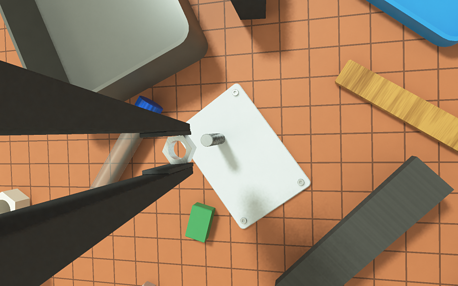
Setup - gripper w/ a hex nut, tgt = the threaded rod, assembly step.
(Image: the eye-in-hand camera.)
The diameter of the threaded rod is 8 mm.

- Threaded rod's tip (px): (206, 140)
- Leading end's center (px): (182, 148)
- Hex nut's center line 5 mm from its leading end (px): (178, 149)
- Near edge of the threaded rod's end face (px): (212, 139)
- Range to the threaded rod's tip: 17.9 cm
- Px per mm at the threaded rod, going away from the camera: 1.6
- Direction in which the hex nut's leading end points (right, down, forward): [0.20, -0.05, 0.98]
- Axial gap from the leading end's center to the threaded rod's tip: 36.8 mm
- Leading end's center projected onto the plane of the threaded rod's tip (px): (205, 145)
